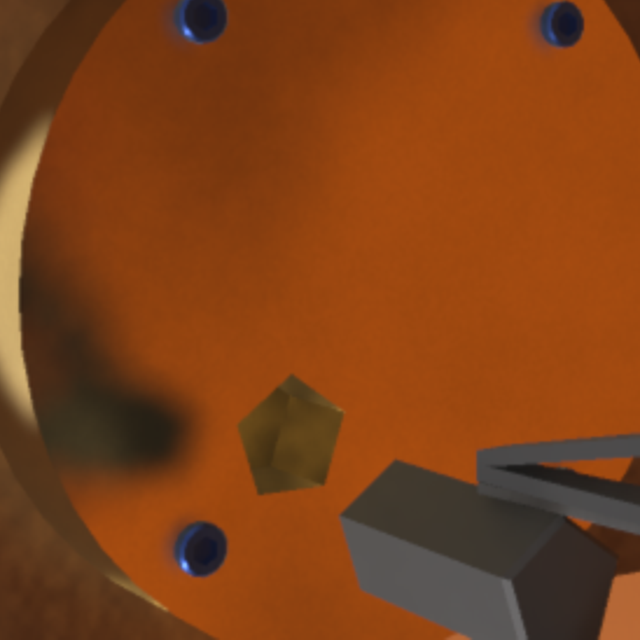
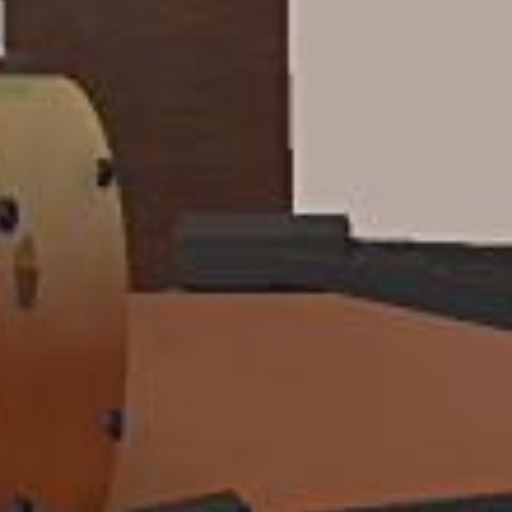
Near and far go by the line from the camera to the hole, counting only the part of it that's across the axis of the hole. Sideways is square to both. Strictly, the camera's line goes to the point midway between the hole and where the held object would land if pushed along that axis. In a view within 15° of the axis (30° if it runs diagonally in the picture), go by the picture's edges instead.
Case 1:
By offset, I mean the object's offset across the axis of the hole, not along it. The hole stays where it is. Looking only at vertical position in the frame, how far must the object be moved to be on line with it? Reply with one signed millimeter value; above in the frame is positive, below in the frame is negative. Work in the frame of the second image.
-3 mm
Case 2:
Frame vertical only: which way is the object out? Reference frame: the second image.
Toward the top
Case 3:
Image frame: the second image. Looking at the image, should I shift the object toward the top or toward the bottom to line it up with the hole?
Shift it toward the bottom of the image.
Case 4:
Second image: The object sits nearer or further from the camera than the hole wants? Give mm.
Nearer, 5 mm.
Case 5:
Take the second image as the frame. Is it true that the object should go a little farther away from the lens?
Yes
